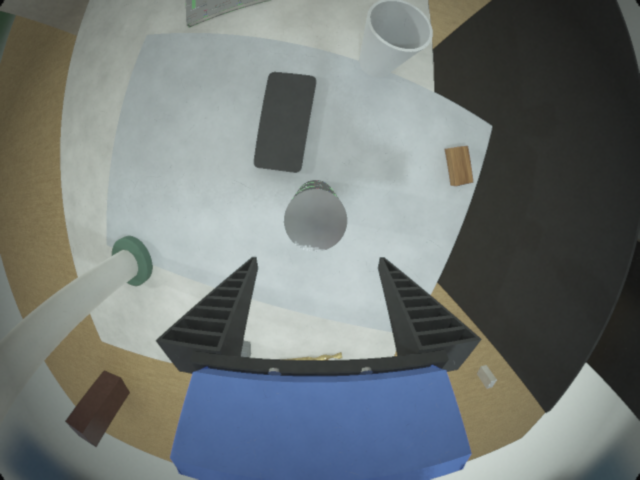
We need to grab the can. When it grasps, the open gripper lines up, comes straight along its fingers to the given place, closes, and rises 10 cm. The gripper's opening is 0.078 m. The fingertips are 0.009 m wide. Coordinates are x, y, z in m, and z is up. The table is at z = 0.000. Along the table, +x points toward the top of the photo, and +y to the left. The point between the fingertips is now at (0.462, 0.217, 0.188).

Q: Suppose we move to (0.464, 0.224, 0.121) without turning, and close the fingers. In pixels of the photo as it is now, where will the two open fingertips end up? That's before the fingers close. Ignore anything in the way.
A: (266, 232) and (353, 232)

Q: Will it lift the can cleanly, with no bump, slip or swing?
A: Yes

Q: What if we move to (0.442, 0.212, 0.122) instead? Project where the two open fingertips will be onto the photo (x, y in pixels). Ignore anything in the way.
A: (280, 255) and (365, 255)

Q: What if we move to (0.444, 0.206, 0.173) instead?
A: (279, 277) and (385, 277)

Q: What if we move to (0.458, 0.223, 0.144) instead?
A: (263, 245) and (359, 246)

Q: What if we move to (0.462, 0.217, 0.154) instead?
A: (267, 245) and (367, 245)

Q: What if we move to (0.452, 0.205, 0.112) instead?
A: (289, 241) and (371, 241)

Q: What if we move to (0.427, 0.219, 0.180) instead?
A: (263, 302) and (369, 302)

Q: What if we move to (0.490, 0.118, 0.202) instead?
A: (421, 224) and (513, 227)

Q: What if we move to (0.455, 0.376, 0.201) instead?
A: (87, 270) and (149, 276)
